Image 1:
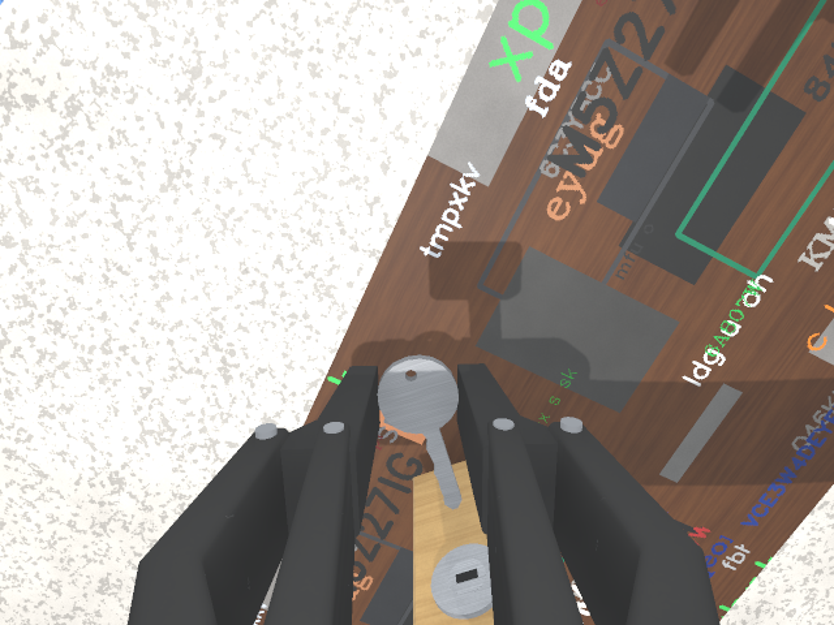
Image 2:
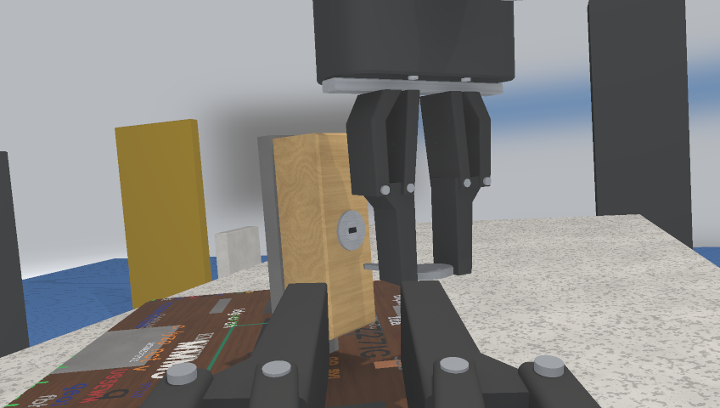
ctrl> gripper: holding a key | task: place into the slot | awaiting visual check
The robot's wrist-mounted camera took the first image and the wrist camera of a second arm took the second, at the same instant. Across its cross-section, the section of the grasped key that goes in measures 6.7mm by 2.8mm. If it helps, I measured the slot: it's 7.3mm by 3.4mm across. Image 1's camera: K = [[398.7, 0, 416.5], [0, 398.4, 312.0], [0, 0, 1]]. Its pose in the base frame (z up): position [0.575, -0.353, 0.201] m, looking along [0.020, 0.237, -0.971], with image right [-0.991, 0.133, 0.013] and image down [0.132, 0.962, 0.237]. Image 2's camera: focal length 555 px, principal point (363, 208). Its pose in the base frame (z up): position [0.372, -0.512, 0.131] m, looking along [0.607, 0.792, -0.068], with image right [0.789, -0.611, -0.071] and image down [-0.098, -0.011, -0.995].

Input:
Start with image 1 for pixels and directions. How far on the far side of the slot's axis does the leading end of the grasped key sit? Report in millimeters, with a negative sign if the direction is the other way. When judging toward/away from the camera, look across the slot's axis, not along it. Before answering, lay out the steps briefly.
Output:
Image 1: tip at (454, 506), slot at (466, 576)
Image 2: tip at (364, 265), slot at (352, 230)
Let g be the gap along the axis, d the offset away from image 1's camera, and s the offset to the right in image 1
s ≈ 5.2 mm
In image 1 it looks 21.0 mm out along the axis: 0.69 g + 0.72 d - 0.02 s = 21.0
In image 2 it looks 21.3 mm across the axis (down is positive): 0.95 d + 0.32 s = 21.3
Solving: g = 9.0 mm, d = 20.7 mm
Answer: 20.7
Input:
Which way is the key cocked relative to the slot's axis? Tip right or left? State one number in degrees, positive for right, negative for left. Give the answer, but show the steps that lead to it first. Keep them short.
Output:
Tip at (454, 506)
50 mm back along its center line: (415, 386)
If it were straight, that would be at (408, 389)
The difference has a component of 7.5 px right
At about 2.94 px/mm, that's 7.5 / 2.94 = 2.6 mm
Its rear end leans asin(2.6 / 50) = 3° that way, so its tip points left
Answer: -3
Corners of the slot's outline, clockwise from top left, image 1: (455, 574), (476, 568), (478, 577), (456, 584)
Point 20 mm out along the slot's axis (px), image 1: (446, 527)
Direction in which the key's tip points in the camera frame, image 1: [0.29, 0.93, 0.23]
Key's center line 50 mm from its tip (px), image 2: (432, 271)
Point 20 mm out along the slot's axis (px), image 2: (378, 230)
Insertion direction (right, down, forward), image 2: [-0.76, 0.01, 0.64]
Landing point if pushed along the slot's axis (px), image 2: (353, 265)
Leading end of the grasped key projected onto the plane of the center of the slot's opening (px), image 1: (462, 525)
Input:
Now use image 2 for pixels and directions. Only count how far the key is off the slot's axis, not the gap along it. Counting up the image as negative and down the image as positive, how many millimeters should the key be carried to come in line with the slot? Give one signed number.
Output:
-21.2 mm
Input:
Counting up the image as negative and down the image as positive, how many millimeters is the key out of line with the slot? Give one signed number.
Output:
+21.2 mm
